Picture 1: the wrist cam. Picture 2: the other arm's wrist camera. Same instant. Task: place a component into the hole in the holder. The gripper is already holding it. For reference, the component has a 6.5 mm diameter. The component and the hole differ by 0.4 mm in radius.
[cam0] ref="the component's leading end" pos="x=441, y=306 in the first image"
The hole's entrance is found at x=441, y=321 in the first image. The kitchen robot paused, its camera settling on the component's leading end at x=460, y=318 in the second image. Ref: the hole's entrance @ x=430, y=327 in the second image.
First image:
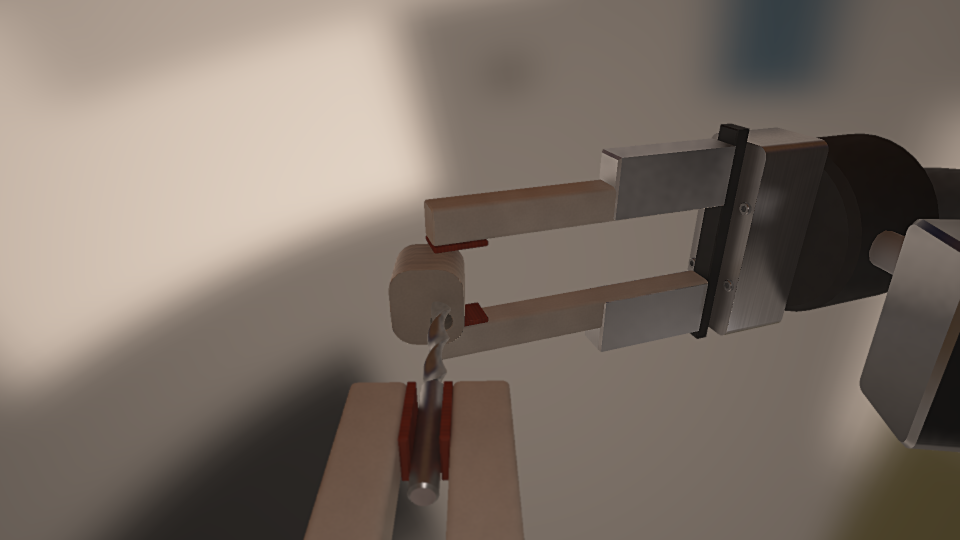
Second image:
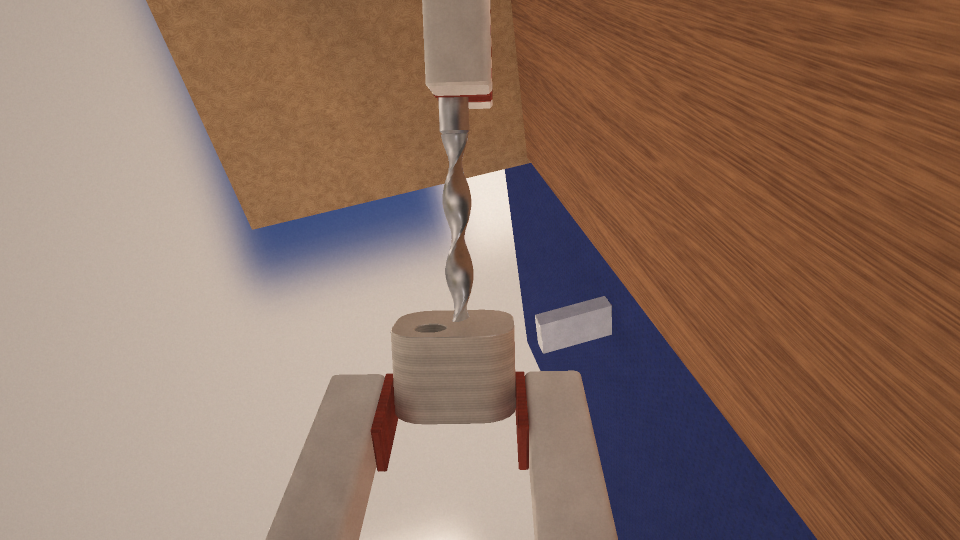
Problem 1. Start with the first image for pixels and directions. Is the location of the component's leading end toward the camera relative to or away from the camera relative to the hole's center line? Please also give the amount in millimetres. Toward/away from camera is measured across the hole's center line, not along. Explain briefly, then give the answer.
The first image: leading end at x=441, y=306, hole at x=441, y=321
The second image: leading end at x=460, y=318, hole at x=430, y=327
Let g be the gap along the axis, d the offset away from the first image's camera, and s the offset to the right in the first image
s ≈ -0.6 mm
In the first image it looks -4.9 mm out along the axis: 0.53 g + 0.85 d = -4.9
In the second image it looks 1.7 mm out along the axis: 0.96 g + 0.07 d - 0.26 s = 1.7
Solving: g = 2.1 mm, d = -7.1 mm
Answer: 7.1 mm toward
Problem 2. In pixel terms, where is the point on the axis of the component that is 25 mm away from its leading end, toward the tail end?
x=437, y=351
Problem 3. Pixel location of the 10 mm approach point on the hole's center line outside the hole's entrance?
x=440, y=338
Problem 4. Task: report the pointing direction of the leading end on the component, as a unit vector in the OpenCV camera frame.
[-0.02, -0.44, 0.90]
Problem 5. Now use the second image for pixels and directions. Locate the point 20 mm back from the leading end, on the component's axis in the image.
x=457, y=231
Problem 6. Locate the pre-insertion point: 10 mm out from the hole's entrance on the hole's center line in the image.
x=428, y=285
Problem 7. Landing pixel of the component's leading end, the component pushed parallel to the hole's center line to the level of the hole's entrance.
x=461, y=327
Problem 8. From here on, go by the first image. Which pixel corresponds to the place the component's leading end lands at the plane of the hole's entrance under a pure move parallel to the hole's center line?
x=441, y=303
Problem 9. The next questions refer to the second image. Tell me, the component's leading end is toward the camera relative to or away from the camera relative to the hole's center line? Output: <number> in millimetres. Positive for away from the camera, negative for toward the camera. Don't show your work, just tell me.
-1.0
